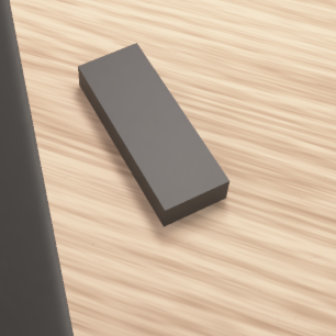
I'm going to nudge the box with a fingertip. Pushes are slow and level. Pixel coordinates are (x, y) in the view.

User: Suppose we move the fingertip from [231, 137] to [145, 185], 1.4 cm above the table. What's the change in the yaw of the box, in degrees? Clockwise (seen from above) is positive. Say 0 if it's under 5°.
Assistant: 42

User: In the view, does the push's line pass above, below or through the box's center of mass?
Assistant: Below it

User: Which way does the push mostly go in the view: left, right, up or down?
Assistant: left
